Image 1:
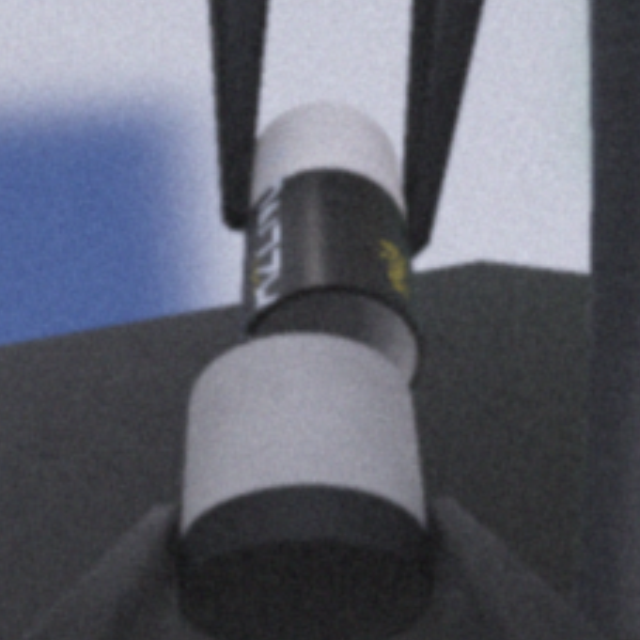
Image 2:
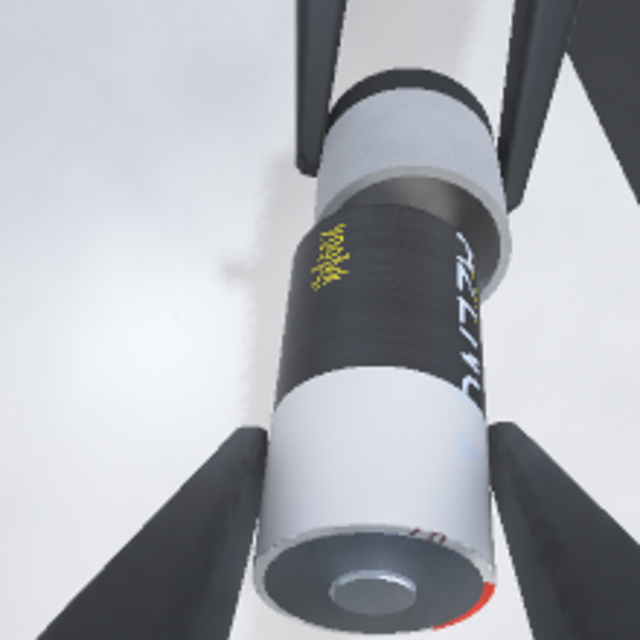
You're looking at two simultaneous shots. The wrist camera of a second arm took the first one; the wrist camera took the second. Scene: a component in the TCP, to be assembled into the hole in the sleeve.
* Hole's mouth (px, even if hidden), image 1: [301, 412]
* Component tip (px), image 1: [331, 362]
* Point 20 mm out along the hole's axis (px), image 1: [298, 327]
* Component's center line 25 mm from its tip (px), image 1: [327, 275]
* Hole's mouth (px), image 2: [411, 253]
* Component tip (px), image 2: [384, 276]
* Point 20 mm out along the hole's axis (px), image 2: [415, 324]
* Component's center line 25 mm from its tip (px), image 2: [381, 383]
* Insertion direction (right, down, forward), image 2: [-0.02, -0.73, 0.68]
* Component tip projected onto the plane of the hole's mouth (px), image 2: [384, 242]
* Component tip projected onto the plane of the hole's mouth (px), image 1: [334, 406]
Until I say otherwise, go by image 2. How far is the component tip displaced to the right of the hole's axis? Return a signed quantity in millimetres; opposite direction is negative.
-5.0
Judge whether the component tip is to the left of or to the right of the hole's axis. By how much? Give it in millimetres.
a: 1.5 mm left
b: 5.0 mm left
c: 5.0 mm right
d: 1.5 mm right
b
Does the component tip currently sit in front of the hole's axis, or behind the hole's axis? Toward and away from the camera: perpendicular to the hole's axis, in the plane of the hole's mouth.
In front
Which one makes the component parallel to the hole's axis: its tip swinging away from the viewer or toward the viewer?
Away
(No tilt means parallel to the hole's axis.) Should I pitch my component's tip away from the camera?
Yes.
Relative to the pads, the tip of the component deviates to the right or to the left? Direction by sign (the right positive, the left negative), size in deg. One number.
+2
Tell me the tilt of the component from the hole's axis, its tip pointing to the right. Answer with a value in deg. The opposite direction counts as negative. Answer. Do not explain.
+2
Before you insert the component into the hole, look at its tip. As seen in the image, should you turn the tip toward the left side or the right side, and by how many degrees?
The left side, 2 degrees
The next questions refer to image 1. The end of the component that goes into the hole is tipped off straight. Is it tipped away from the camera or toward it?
toward
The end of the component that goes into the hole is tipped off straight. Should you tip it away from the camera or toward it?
away
